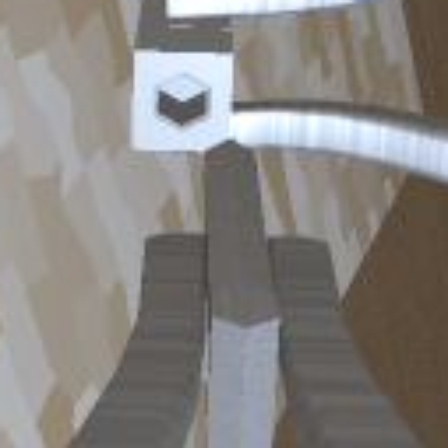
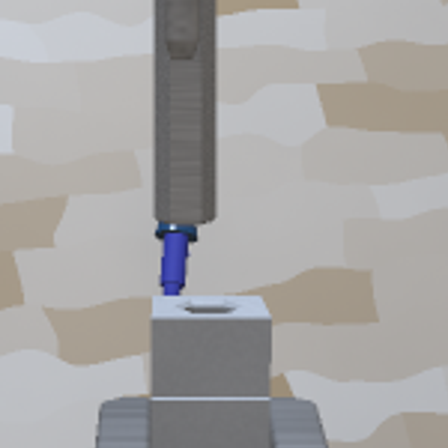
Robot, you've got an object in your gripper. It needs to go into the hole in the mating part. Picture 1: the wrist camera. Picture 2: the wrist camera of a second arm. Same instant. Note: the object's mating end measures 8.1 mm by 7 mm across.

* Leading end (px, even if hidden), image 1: (229, 163)
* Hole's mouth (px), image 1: (182, 102)
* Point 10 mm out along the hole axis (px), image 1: (181, 130)
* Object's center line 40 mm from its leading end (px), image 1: (242, 329)
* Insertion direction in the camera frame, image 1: [0.00, -0.28, 0.96]
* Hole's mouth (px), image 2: (208, 306)
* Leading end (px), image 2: (185, 222)
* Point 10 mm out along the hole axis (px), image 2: (209, 235)
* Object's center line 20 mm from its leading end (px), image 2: (185, 70)
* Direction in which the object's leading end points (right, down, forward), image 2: [0.00, 1.00, 0.07]
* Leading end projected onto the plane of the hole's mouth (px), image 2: (185, 317)
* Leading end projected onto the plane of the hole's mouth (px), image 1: (227, 125)

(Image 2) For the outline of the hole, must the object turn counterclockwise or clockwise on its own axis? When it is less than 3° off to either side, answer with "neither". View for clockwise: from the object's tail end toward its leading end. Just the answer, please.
neither

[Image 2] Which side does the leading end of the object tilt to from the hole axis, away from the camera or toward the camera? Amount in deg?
Away, 0.6°

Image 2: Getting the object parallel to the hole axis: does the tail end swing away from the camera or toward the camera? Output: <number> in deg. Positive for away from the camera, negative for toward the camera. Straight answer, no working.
0.6

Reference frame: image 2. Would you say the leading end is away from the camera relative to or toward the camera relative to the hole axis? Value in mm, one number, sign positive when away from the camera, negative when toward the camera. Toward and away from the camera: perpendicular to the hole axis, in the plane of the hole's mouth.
-6.9

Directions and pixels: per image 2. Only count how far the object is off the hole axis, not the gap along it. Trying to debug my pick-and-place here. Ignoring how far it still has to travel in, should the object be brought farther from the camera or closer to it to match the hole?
Farther

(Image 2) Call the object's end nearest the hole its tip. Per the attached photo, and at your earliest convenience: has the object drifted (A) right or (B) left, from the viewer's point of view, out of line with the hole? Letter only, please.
B

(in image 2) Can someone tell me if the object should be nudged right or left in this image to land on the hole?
It should be nudged right.

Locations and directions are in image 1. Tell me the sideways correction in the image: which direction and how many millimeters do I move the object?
Left, 6.6 mm

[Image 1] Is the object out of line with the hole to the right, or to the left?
right
